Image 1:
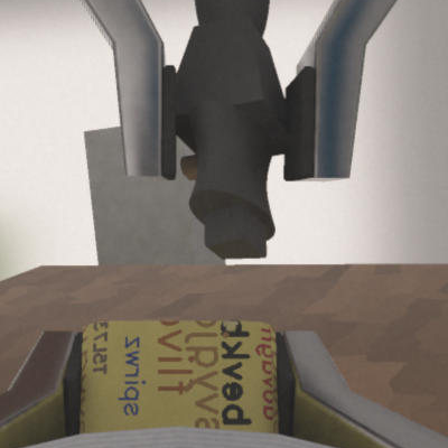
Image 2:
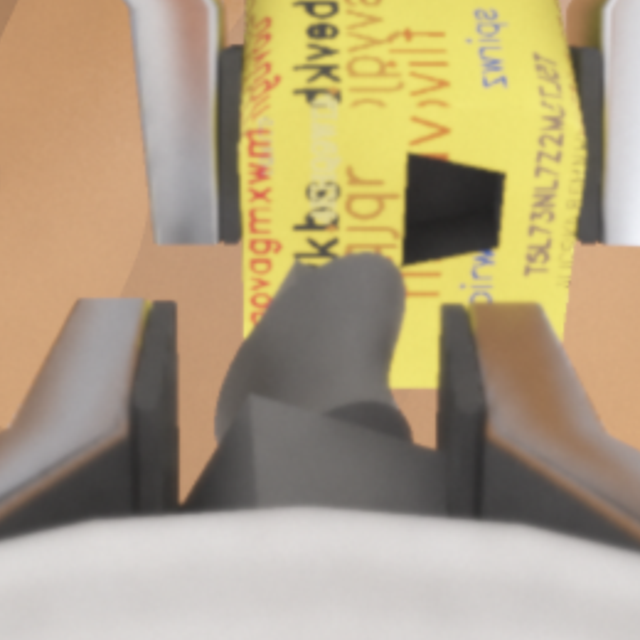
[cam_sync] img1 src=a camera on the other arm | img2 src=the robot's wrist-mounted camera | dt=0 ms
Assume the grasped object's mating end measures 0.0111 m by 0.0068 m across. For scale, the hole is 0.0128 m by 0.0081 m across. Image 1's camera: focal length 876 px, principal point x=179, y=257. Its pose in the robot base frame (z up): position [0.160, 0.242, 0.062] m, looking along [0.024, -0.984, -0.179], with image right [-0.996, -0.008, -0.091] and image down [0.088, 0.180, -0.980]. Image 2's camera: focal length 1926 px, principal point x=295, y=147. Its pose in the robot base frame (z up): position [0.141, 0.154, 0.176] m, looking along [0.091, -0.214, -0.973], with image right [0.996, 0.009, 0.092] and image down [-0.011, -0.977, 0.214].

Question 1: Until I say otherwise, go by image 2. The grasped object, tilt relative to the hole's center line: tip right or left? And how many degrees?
right, 0.6°

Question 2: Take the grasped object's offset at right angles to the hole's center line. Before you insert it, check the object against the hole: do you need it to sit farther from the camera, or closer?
Farther

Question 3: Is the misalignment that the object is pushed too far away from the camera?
No

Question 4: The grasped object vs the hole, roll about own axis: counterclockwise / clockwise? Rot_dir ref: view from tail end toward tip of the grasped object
clockwise

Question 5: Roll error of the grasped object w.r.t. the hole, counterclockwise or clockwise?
clockwise

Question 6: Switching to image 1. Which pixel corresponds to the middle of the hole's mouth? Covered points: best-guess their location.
x=155, y=337

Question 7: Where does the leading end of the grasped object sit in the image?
x=234, y=250

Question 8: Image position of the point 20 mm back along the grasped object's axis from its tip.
x=233, y=130

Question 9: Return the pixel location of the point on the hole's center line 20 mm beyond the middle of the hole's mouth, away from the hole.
x=156, y=210

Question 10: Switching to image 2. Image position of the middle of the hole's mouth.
x=453, y=211

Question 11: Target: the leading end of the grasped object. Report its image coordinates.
x=307, y=317

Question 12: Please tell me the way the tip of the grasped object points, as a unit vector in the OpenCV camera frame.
[0.01, -0.64, 0.76]

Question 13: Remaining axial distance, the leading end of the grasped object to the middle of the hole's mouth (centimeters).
1.31 cm

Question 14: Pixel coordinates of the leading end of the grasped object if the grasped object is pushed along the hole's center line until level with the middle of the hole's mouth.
x=306, y=201

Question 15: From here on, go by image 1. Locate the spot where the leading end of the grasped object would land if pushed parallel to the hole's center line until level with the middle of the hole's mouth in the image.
x=235, y=335

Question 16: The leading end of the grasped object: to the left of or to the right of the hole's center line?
right

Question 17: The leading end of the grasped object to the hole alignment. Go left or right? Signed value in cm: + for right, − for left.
-1.19

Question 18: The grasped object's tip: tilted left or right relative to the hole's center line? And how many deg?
left, 0.6°
